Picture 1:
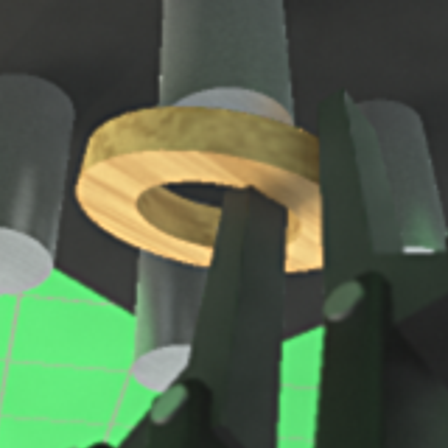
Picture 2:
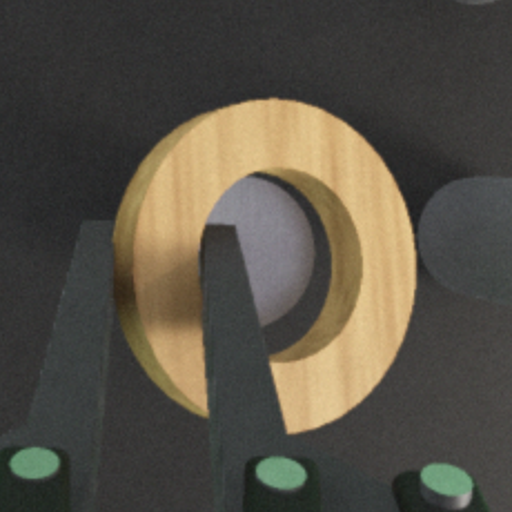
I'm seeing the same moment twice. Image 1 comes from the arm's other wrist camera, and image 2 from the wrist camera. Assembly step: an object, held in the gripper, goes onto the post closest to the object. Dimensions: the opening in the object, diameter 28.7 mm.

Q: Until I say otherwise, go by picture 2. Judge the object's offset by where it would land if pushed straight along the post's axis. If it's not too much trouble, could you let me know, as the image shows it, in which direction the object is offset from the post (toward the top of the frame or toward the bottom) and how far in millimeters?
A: Toward the bottom of the frame, 0.9 mm

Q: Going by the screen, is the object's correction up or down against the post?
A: The correction is up on the screen.

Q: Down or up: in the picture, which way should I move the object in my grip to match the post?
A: up

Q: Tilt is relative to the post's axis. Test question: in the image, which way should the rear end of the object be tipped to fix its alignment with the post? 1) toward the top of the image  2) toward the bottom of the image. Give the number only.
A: 2

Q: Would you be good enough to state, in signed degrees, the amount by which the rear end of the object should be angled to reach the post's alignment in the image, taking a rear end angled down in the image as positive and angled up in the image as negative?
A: +9°

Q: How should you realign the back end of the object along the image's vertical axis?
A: Tilt it down

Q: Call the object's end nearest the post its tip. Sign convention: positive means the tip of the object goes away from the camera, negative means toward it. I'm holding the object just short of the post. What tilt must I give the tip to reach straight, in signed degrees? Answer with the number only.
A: 15

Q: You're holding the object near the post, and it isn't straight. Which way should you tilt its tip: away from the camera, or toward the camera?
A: away
